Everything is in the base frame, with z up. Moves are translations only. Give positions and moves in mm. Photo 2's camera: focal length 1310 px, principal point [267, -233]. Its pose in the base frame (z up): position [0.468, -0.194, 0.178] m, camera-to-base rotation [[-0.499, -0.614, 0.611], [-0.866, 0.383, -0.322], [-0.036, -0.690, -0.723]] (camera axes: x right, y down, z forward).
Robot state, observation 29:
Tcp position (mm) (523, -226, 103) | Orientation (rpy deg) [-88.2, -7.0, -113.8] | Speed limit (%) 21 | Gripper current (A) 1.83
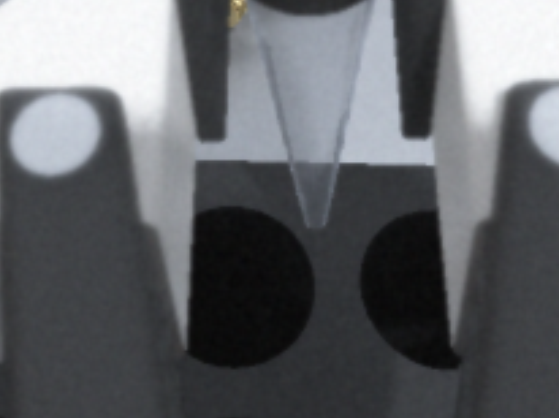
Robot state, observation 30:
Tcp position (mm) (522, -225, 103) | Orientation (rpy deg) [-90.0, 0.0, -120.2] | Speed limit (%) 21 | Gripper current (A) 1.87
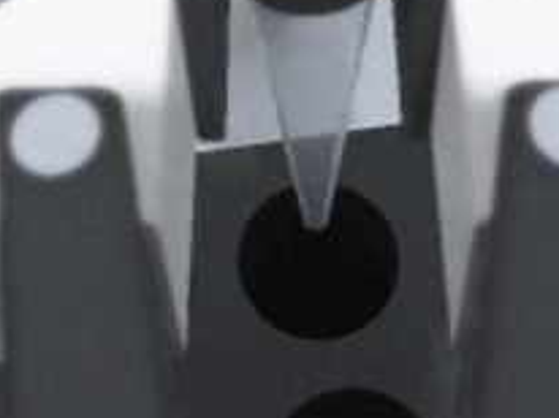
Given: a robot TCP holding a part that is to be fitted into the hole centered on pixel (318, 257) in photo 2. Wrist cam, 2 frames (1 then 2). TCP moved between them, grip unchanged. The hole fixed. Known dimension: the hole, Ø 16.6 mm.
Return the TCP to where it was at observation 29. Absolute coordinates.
(523, -226, 103)
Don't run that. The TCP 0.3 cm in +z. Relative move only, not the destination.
(0, 0, 3)
